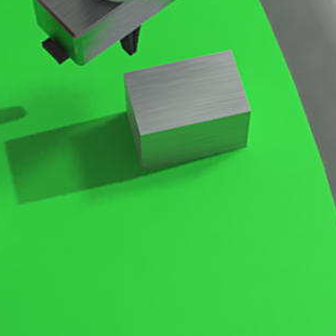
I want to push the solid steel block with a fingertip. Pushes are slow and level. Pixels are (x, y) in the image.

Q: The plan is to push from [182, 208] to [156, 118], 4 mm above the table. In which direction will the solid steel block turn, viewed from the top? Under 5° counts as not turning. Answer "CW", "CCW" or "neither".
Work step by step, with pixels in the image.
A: In the image, it goes mostly up.
The center of mass is at [186, 110]. Projected to the push's height, it's at [186, 126].
The push's line passes left of the center of mass.
Pushing up, left of the center of mass, turns it clockwise.
Answer: CW
